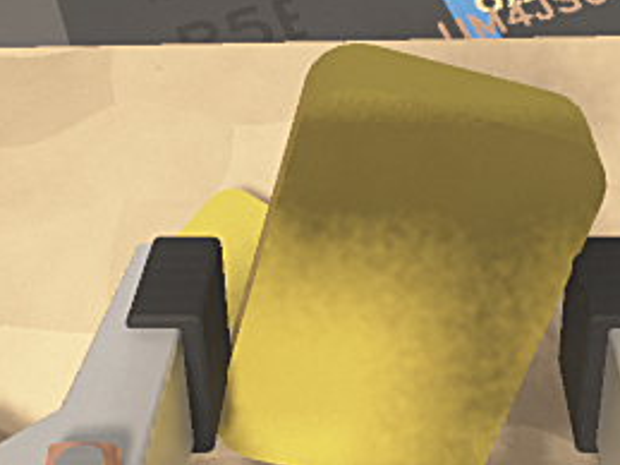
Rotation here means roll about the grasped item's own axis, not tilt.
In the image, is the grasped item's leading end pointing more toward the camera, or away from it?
Away

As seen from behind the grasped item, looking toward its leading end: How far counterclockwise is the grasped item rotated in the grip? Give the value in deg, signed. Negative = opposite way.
-16

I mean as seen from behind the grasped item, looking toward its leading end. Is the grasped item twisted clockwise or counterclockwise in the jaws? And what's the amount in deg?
Clockwise, 16 degrees

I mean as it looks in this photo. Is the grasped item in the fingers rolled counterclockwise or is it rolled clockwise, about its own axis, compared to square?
Clockwise
